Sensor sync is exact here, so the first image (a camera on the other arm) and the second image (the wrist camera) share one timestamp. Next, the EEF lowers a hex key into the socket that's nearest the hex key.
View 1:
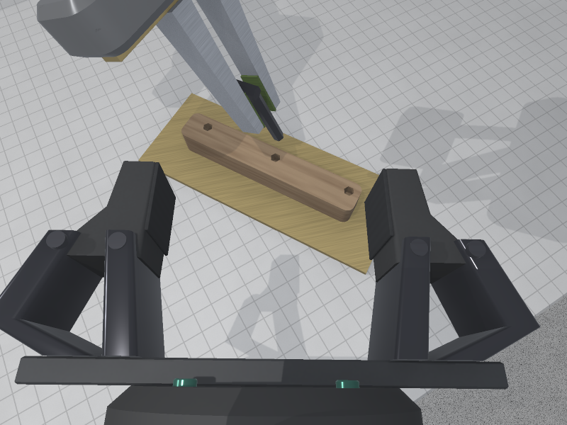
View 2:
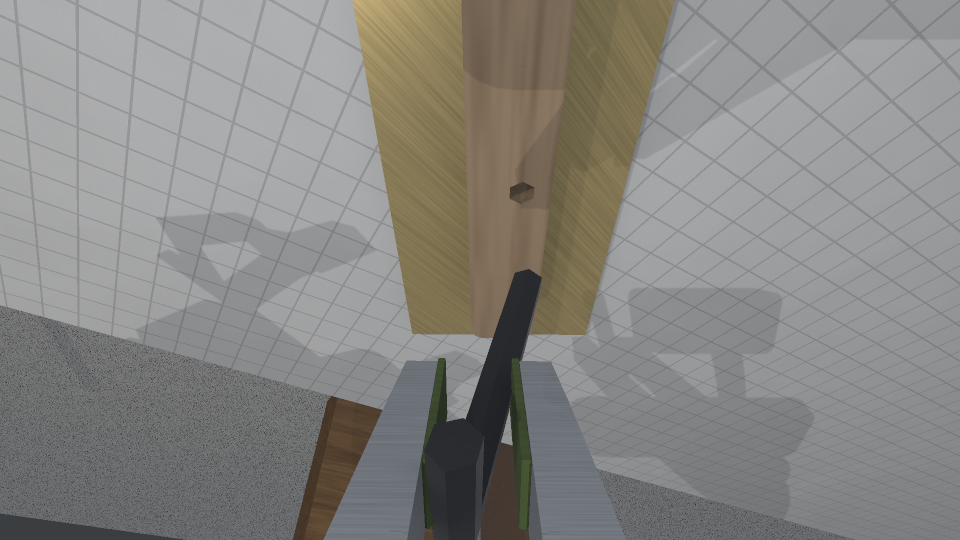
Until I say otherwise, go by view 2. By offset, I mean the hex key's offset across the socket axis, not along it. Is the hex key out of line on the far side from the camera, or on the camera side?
On the far side from the camera, 4.0 mm.

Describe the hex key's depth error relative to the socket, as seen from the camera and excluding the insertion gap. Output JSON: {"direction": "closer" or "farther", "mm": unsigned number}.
{"direction": "farther", "mm": 4.0}

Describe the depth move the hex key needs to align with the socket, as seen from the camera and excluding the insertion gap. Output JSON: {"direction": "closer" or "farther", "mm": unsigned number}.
{"direction": "closer", "mm": 4.0}

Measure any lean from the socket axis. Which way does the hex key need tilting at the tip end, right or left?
Left

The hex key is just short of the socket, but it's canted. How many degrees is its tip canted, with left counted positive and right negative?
-13.4°

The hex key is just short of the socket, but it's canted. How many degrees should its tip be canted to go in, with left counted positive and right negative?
+13.4°

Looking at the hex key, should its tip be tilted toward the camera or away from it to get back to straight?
toward

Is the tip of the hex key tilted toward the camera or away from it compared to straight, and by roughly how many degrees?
Away from the camera, 10.0°

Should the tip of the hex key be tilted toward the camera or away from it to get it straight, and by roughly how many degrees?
Toward the camera, 10.0°
